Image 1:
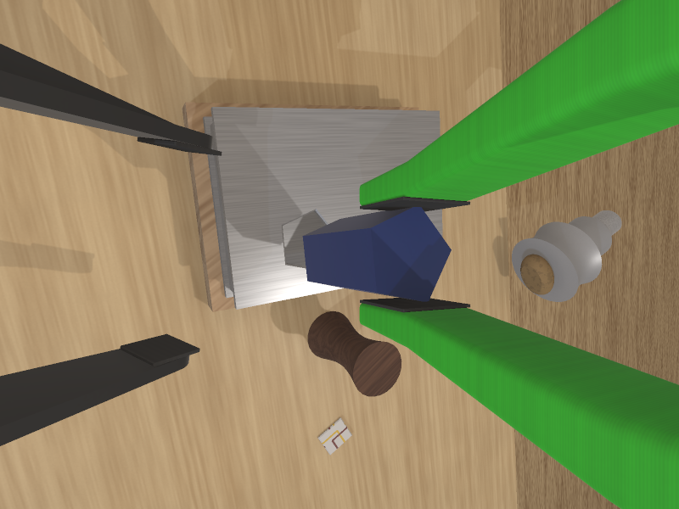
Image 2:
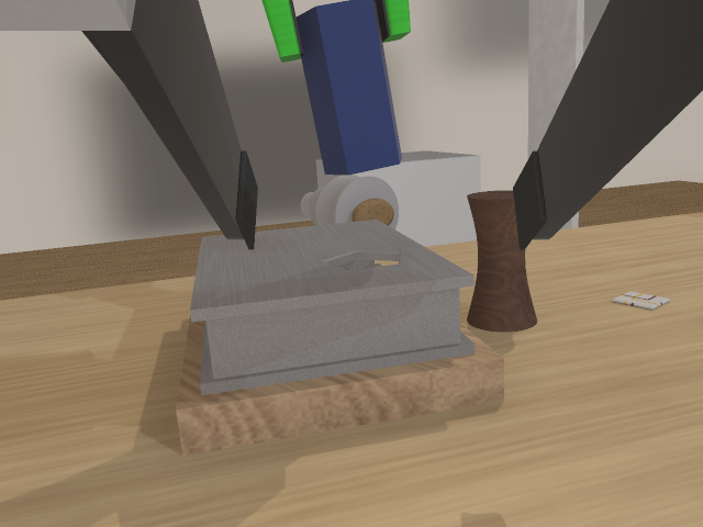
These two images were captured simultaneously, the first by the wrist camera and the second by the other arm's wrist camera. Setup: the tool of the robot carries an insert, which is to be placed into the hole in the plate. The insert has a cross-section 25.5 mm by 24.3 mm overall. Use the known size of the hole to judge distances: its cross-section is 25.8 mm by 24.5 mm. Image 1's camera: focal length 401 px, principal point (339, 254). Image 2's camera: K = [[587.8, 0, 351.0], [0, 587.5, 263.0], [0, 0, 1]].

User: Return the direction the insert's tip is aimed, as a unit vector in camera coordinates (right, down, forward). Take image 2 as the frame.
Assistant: [0.19, 0.95, 0.26]
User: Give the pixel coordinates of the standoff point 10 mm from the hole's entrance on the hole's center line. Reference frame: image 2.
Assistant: (363, 229)
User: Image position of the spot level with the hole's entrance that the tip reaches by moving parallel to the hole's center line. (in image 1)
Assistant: (302, 246)
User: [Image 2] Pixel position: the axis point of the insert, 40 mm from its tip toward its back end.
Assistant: (341, 32)
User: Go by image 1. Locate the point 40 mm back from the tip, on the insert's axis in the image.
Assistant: (395, 255)
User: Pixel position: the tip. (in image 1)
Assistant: (333, 255)
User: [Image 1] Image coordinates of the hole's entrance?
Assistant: (309, 241)
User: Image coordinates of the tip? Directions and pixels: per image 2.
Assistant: (366, 167)
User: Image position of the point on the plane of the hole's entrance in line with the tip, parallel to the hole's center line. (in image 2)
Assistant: (372, 260)
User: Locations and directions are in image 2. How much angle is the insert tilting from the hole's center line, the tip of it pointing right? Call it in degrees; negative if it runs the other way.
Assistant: 7.2
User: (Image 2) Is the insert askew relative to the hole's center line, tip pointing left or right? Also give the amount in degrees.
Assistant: Right, 7.2°
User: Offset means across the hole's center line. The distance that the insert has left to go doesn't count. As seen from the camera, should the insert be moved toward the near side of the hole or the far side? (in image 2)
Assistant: far
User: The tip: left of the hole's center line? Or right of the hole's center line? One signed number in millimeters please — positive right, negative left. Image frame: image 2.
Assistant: 2
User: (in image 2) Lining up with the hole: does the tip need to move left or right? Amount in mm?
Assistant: Left, 2 mm
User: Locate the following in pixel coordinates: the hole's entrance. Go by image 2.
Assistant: (365, 258)
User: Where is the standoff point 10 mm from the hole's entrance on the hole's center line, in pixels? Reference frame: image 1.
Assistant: (318, 244)
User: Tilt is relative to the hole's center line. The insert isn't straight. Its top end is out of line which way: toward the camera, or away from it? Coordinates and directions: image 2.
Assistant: toward
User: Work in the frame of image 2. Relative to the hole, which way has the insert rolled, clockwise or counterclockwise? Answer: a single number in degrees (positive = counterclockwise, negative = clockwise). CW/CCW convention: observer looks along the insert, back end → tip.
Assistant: -1.7
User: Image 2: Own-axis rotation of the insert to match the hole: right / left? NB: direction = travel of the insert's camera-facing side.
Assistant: Right
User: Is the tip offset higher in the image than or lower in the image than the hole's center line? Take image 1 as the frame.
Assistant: Lower
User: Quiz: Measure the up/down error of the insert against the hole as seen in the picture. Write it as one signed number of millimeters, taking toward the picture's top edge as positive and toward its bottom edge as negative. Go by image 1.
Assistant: -3 mm
